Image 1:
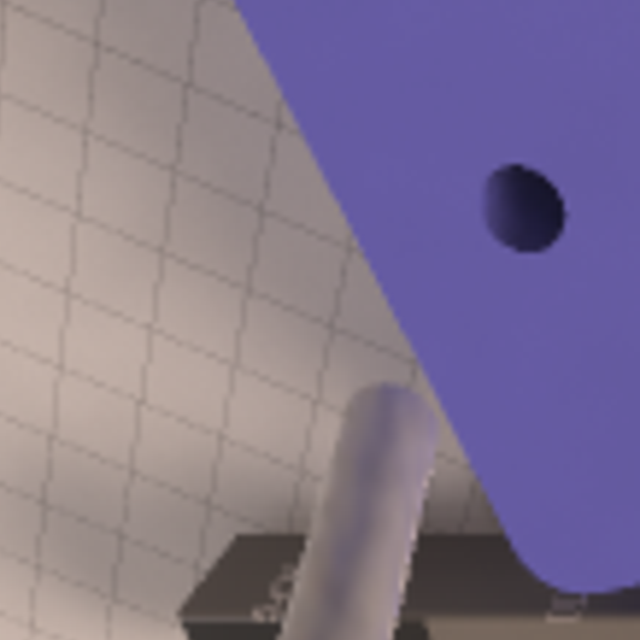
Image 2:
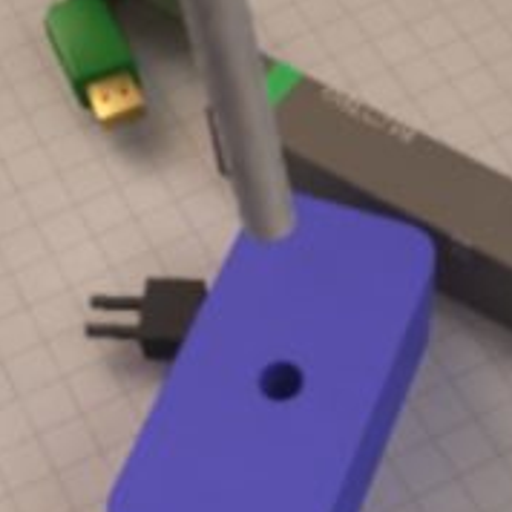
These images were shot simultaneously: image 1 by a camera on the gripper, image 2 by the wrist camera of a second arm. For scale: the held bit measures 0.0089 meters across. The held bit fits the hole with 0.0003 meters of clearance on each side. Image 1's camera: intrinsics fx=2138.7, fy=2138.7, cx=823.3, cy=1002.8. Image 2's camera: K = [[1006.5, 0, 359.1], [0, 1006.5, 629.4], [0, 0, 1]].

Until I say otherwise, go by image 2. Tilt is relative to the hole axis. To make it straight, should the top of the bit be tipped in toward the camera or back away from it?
It should be tipped 11.2 degrees in toward the camera.
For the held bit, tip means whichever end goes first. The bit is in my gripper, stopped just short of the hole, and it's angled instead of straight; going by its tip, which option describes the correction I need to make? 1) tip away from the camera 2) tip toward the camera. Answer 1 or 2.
1
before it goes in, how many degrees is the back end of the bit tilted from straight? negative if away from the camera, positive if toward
-11.2°
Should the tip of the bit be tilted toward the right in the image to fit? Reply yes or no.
no
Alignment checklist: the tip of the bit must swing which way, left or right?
left
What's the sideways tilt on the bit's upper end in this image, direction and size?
Left, 4.4°
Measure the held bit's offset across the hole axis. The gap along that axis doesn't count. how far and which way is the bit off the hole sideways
2.6 mm right
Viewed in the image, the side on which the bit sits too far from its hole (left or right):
Right
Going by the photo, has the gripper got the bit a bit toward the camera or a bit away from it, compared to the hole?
A bit away from the camera, 2.0 mm.
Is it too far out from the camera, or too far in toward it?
Too far out from the camera, 2.0 mm.
